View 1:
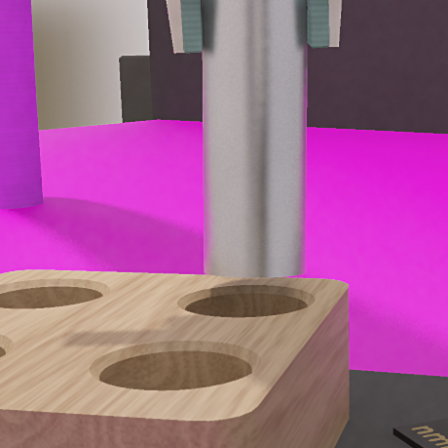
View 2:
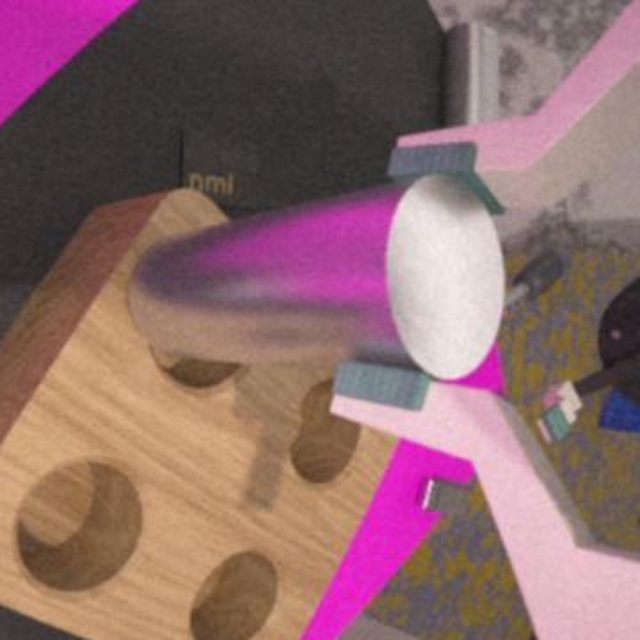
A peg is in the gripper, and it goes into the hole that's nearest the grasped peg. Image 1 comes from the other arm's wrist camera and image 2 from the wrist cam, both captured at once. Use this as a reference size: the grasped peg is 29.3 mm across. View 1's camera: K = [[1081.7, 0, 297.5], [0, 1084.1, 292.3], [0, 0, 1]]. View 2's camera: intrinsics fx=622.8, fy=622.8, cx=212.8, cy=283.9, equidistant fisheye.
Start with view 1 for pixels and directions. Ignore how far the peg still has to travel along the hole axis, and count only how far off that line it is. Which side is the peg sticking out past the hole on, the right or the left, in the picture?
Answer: right
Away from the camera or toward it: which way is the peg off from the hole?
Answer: away
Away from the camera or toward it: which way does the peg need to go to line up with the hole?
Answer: toward
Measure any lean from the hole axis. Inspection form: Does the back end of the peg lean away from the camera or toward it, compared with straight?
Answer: The back end leans 6° away from the camera.
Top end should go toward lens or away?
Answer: toward
